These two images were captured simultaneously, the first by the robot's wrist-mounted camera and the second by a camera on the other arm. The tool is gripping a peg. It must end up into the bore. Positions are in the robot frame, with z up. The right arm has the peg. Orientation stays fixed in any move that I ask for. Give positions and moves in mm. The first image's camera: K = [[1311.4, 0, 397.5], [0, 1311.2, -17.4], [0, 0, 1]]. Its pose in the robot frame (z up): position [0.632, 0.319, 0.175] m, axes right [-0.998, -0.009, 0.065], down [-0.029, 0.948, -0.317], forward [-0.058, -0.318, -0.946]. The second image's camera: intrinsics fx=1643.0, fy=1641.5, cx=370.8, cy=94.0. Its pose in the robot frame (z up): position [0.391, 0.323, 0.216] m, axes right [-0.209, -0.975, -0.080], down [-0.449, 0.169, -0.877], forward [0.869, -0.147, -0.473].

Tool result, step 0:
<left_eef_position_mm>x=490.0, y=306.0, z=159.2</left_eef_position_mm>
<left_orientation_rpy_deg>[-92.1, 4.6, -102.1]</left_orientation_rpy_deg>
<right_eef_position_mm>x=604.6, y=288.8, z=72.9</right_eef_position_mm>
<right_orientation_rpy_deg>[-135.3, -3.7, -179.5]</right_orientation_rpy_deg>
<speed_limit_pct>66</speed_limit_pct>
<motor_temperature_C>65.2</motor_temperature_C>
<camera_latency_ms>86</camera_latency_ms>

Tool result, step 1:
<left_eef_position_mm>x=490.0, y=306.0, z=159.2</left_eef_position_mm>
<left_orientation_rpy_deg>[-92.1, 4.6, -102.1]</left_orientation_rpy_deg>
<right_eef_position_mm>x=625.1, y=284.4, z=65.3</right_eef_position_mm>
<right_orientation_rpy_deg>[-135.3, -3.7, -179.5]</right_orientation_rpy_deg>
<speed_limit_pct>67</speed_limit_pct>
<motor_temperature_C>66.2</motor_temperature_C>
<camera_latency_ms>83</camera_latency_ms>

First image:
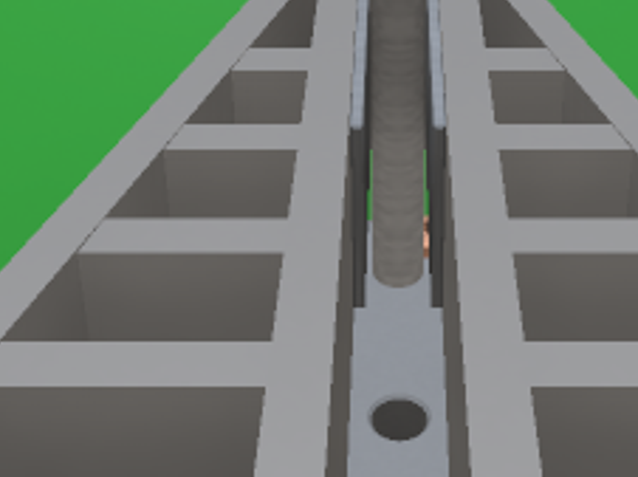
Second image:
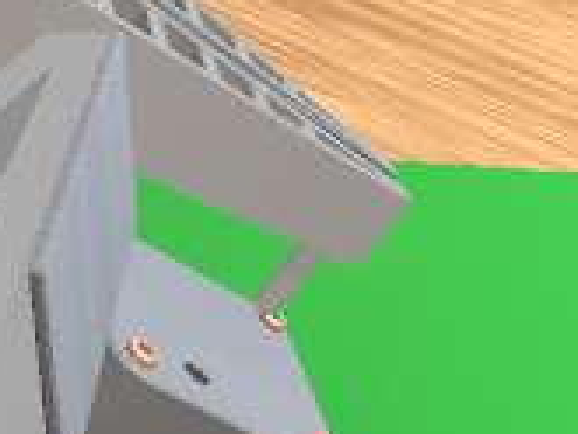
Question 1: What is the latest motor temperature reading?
66.2 C

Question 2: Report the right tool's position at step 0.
x=604.6, y=288.8, z=72.9

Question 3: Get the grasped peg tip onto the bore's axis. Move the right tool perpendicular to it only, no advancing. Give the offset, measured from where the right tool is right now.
x=-0.1, y=1.1, z=1.2
